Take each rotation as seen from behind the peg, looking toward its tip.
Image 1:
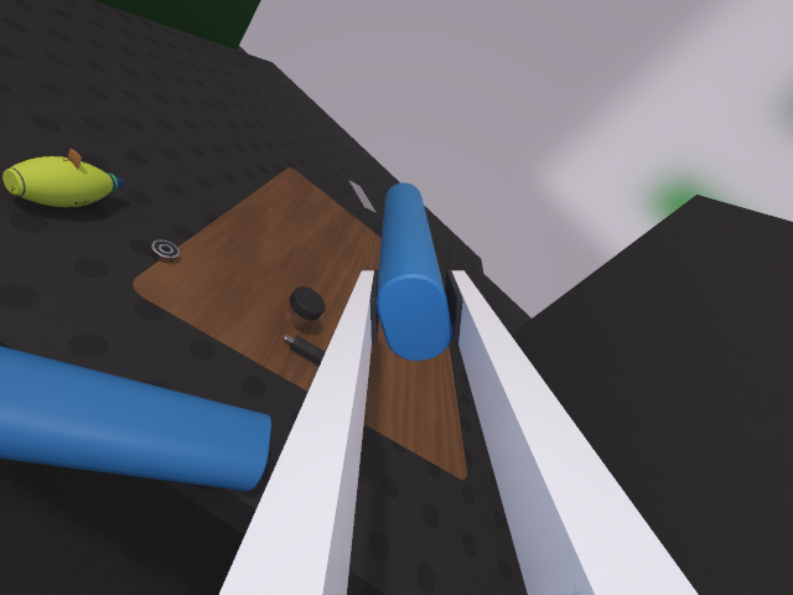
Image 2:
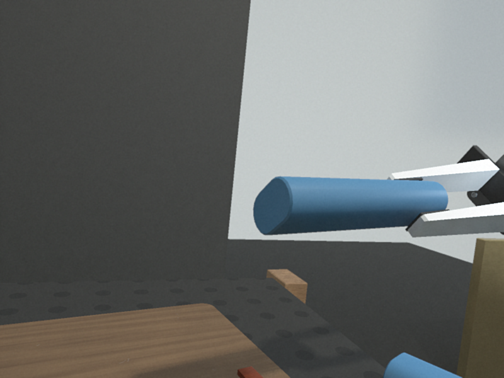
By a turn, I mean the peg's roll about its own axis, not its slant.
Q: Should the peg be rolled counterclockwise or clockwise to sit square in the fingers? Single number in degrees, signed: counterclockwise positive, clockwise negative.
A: -13

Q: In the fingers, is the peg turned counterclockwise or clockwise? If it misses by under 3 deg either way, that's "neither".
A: counterclockwise
